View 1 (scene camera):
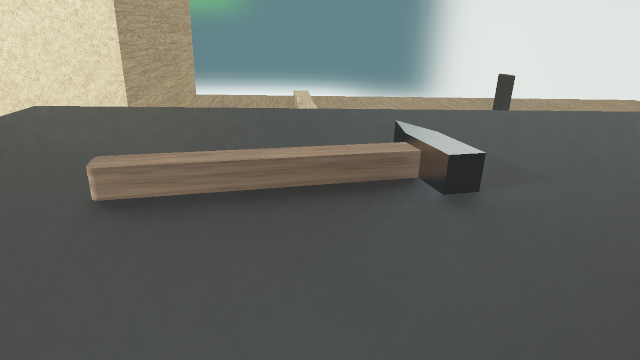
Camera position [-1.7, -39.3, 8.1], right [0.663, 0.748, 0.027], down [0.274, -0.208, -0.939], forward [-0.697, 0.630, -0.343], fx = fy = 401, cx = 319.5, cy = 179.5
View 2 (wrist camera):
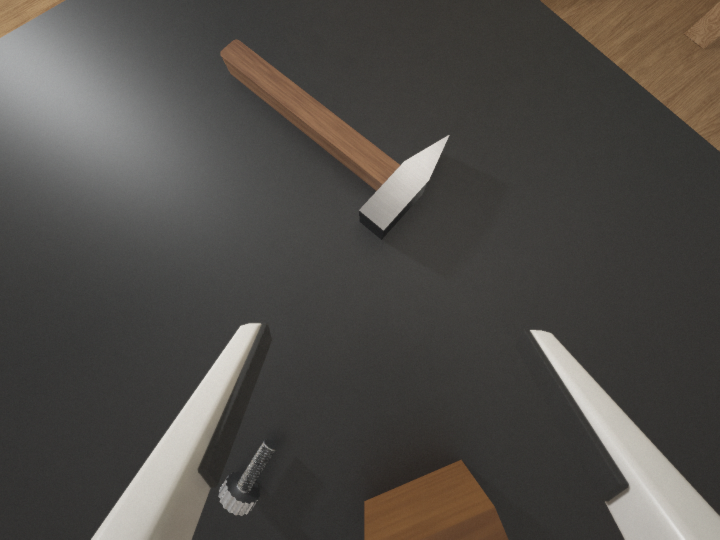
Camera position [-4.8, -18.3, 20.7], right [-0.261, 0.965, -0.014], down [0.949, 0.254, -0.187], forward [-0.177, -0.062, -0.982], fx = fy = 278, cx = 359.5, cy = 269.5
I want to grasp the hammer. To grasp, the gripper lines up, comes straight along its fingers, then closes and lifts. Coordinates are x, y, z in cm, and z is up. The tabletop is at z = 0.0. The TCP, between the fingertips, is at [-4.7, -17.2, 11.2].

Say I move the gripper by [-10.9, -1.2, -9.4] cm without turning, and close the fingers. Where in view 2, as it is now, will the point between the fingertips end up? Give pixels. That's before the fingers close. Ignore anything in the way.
[399, 179]

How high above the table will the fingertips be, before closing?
1.8 cm

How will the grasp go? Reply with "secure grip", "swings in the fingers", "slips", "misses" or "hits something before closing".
slips

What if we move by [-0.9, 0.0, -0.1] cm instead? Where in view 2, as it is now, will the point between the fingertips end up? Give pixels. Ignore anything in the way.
[399, 306]

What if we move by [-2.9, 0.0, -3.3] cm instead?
[400, 270]
